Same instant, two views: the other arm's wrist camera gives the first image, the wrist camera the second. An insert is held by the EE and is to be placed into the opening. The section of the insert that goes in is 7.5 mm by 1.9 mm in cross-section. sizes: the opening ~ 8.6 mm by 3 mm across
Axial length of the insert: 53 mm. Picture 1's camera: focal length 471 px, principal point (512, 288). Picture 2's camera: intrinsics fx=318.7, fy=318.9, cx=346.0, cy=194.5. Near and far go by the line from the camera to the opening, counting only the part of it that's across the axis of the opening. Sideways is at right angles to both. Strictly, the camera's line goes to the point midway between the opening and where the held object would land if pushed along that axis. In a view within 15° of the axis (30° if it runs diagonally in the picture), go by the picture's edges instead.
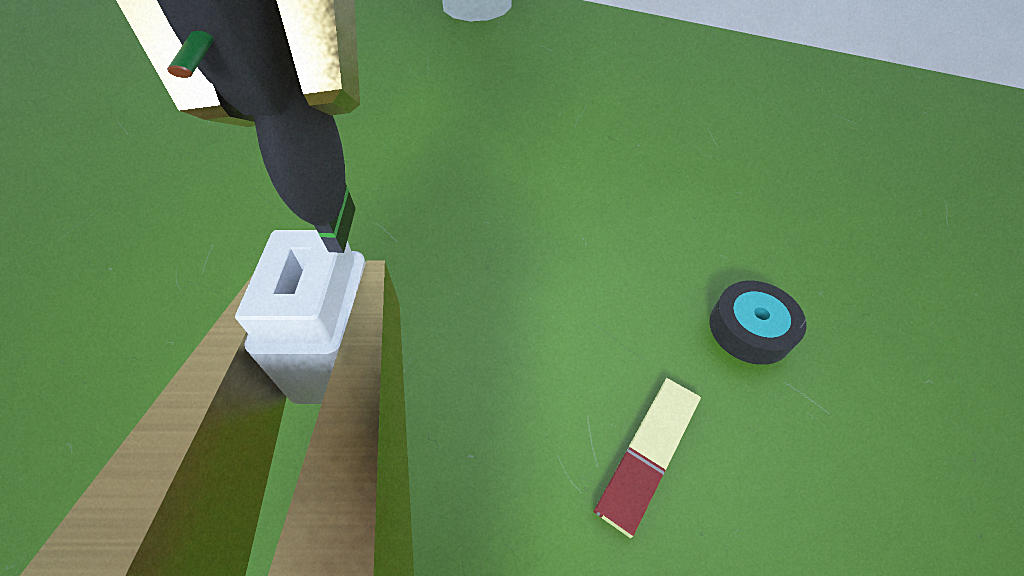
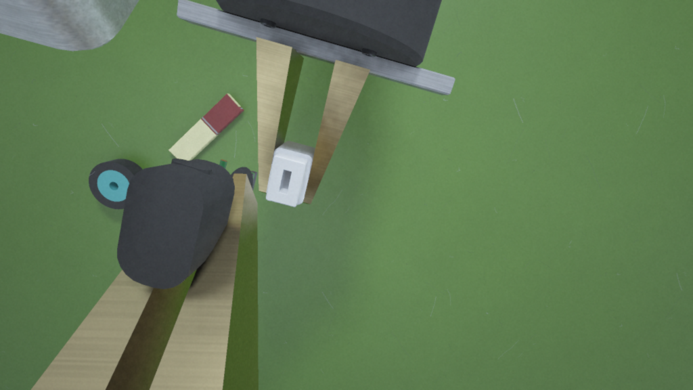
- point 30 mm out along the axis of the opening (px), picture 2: (261, 213)
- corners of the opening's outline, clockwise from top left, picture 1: (290, 248), (310, 248), (294, 293), (272, 293)
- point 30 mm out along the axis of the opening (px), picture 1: (175, 64)
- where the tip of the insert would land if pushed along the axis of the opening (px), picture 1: (357, 268)
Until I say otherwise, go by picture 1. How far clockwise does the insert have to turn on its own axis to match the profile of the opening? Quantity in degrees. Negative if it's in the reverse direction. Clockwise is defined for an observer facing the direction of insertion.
-2
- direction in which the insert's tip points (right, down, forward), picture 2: [0.01, -0.19, 0.98]
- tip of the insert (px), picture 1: (343, 230)
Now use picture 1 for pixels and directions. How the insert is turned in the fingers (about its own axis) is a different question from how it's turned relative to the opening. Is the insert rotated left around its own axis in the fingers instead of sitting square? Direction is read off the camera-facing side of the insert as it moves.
yes
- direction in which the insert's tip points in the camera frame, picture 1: [-0.02, 0.52, 0.86]
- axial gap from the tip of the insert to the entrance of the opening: 7.6 mm
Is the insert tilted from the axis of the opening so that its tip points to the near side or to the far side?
far side
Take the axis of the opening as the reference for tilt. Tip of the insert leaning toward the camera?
No
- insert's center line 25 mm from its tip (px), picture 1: (259, 52)
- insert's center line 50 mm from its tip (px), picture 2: (167, 225)
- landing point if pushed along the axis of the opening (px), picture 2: (258, 176)
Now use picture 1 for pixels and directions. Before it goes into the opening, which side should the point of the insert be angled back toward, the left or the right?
It should be angled back toward the left.
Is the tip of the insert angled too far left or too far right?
Too far right
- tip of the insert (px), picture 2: (252, 182)
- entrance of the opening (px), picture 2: (285, 182)
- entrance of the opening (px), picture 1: (292, 269)
